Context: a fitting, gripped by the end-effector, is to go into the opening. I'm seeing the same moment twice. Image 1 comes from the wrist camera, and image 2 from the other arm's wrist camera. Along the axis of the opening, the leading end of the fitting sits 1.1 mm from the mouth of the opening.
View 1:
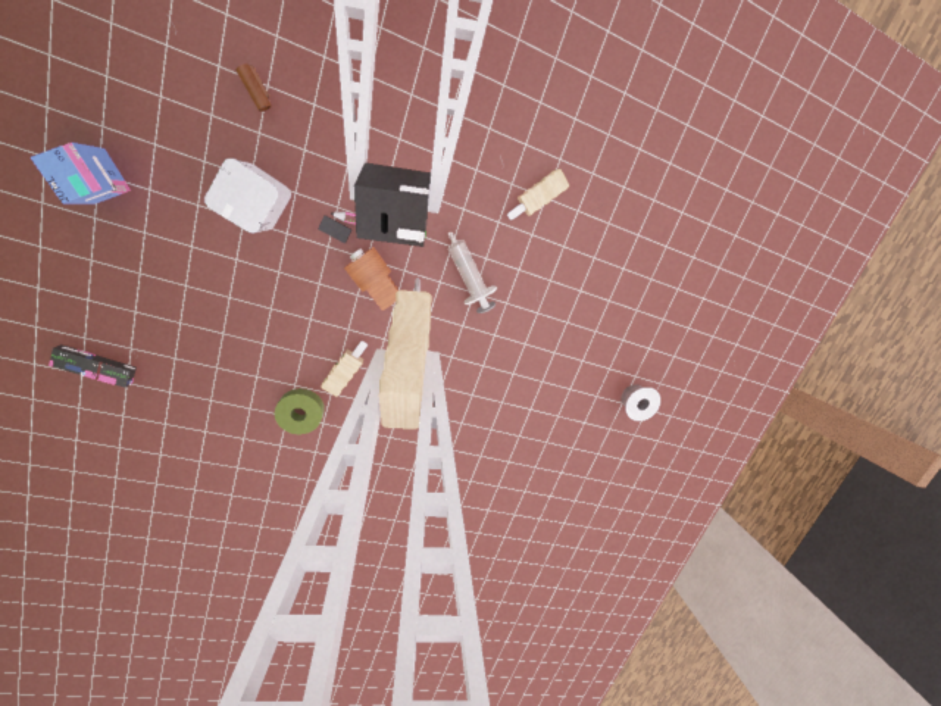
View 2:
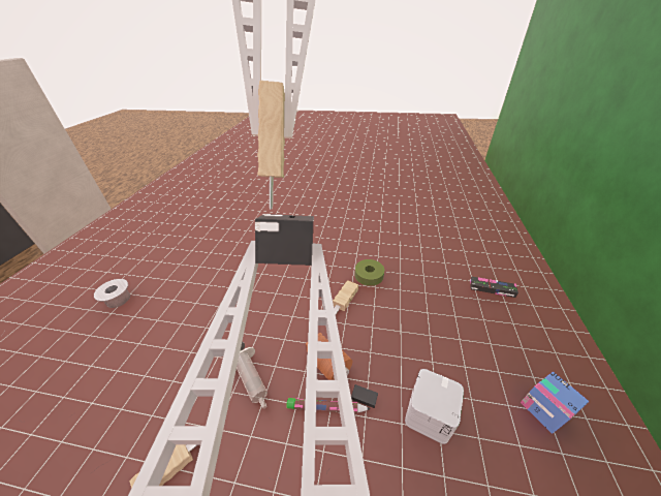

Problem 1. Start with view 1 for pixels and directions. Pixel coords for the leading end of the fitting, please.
(417, 283)

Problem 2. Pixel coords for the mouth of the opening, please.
(384, 223)

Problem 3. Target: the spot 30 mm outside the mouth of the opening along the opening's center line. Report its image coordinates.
(371, 268)

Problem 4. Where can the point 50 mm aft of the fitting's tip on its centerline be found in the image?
(405, 374)

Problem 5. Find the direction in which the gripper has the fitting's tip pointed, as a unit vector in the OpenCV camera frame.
[-0.01, -0.73, 0.69]

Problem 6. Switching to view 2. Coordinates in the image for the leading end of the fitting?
(271, 209)

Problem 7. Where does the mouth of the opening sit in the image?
(292, 216)

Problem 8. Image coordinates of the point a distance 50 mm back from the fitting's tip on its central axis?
(272, 117)

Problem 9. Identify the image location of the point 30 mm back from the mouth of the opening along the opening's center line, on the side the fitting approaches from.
(293, 154)

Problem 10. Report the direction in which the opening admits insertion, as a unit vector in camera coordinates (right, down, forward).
[-0.05, 0.98, 0.20]

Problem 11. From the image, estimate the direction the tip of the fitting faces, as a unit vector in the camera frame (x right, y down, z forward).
[-0.05, 0.98, 0.18]

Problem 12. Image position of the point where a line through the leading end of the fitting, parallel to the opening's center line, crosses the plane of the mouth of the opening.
(271, 210)

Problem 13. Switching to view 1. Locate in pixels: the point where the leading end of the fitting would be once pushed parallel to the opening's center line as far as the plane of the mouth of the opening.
(418, 281)

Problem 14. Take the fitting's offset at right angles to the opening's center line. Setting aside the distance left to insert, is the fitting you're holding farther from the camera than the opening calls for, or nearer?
Farther

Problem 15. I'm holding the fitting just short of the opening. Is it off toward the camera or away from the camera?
It's off away from the camera.

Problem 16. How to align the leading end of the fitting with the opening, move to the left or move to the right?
Left

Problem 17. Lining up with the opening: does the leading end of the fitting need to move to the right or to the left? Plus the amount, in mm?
Left, 17.5 mm

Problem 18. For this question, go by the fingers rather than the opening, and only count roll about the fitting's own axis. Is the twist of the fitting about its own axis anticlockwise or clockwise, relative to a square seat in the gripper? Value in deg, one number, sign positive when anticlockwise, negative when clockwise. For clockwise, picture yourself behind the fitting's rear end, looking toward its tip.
-1.4

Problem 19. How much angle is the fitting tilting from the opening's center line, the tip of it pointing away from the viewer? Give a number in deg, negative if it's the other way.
-1.3

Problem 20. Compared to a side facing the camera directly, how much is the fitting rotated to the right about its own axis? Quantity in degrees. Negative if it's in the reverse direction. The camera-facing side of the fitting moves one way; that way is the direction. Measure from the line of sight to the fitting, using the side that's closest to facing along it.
-6.0
